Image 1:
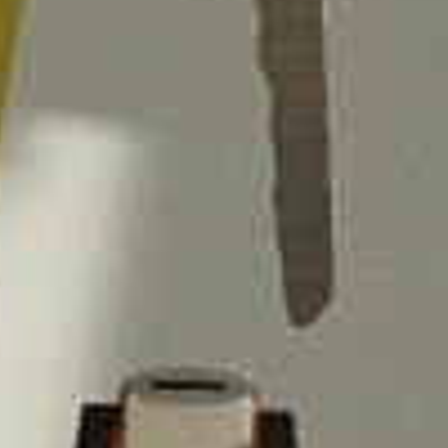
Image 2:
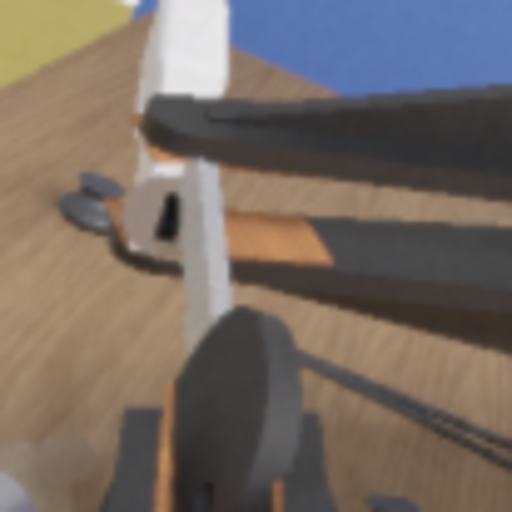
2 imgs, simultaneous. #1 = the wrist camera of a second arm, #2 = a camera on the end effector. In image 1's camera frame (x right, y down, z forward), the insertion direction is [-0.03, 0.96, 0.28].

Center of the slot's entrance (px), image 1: [188, 385]
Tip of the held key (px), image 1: [302, 321]
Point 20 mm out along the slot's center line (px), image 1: [196, 192]
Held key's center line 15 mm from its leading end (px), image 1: [295, 176]
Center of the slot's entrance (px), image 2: [171, 218]
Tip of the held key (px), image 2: [193, 170]
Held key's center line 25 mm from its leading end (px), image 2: [204, 303]
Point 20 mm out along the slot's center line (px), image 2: [165, 299]
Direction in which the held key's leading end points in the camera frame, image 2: [-0.05, -0.69, 0.72]
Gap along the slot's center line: 0.73 cm
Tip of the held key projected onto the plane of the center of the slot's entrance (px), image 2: [195, 143]
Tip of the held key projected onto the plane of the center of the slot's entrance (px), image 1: [298, 390]
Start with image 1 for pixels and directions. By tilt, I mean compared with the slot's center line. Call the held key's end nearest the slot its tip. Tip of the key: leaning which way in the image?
Right
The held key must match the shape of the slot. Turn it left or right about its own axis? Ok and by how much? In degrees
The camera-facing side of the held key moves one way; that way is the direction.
11° right
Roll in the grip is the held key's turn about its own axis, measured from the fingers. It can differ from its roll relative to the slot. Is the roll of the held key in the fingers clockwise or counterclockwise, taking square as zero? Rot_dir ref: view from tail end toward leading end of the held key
Clockwise
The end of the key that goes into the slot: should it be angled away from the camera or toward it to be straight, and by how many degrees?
Toward the camera, 6°
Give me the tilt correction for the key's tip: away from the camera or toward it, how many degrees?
Toward the camera, 6°
